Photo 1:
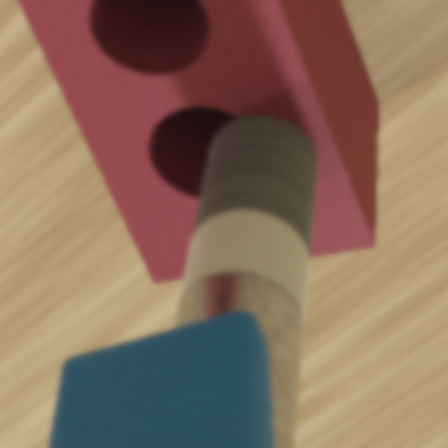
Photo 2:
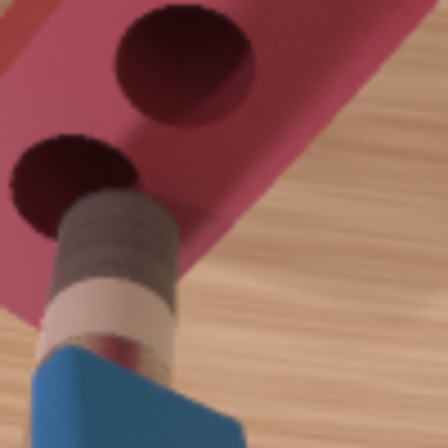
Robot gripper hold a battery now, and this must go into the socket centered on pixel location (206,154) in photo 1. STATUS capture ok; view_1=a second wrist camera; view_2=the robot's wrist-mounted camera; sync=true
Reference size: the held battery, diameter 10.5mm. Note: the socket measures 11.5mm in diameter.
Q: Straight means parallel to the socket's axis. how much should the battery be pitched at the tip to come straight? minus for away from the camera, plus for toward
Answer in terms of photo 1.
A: +3°
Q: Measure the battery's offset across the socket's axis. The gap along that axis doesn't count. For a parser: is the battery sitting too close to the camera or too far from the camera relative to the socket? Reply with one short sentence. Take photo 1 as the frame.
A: It is too close to the camera.
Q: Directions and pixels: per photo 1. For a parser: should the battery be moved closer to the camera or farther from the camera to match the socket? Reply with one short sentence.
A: It should be moved farther from the camera.
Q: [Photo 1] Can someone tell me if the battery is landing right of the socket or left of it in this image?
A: It's landing right of it.
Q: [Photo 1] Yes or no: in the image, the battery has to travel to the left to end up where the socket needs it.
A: Yes
